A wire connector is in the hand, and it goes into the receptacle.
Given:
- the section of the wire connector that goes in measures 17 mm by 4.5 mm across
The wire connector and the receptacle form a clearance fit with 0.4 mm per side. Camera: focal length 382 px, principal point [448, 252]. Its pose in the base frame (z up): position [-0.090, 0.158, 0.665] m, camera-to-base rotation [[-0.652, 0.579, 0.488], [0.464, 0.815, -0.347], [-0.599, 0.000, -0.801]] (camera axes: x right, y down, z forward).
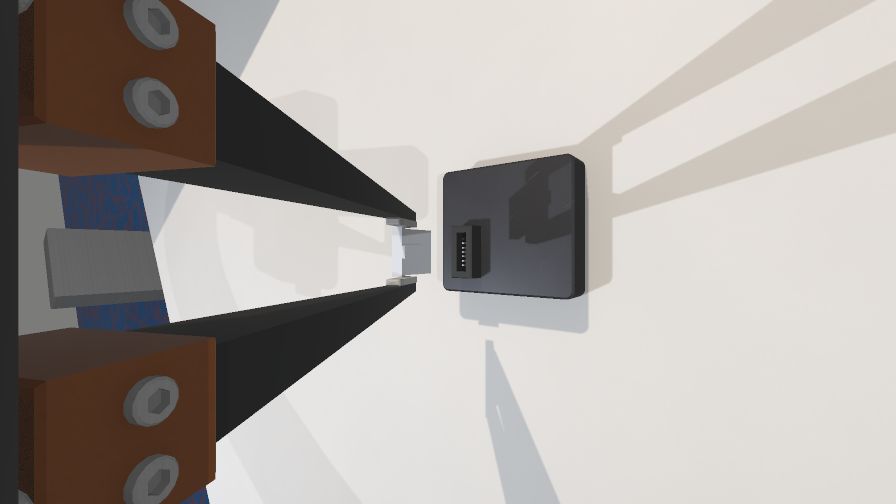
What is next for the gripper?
It's lined up and straight, so guide it straight in.
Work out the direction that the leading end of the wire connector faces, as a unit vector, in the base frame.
[0.00, 0.00, -1.00]
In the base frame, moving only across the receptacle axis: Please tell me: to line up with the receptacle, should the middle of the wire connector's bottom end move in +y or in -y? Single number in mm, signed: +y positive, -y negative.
0.0
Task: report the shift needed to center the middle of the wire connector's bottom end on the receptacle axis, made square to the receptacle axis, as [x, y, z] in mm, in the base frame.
[0.0, 0.0, 0.0]
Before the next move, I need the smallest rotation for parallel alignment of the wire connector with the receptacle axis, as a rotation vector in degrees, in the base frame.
[0, 0, 0]
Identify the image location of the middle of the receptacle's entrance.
[460, 252]
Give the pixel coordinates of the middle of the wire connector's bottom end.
[427, 252]
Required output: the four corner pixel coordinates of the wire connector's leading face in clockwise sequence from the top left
[422, 231], [431, 230], [431, 273], [422, 272]
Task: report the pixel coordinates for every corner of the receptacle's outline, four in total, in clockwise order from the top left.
[456, 232], [465, 232], [465, 271], [456, 271]
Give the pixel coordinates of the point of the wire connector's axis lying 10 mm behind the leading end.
[410, 252]
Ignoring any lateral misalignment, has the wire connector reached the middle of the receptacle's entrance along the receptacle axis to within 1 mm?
No
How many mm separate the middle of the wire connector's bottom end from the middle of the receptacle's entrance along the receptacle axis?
23.8 mm
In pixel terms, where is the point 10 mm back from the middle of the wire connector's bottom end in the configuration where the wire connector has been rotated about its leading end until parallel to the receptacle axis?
[410, 252]
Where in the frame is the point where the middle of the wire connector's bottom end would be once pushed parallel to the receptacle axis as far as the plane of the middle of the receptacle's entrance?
[460, 252]
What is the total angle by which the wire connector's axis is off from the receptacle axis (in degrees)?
0°
